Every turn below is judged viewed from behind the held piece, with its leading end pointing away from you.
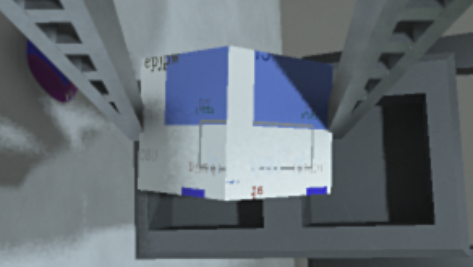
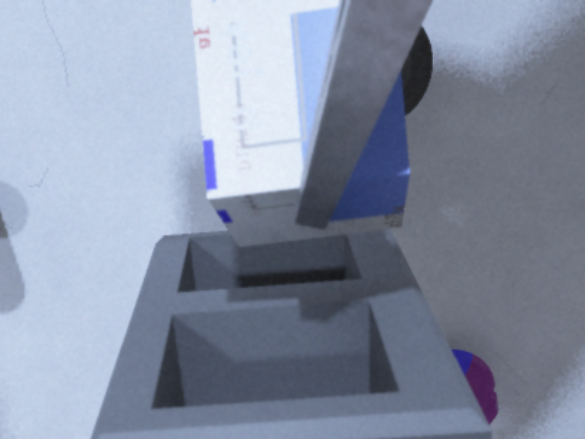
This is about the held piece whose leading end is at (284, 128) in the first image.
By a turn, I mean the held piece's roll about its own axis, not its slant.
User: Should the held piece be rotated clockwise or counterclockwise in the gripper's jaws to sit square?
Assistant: Counterclockwise
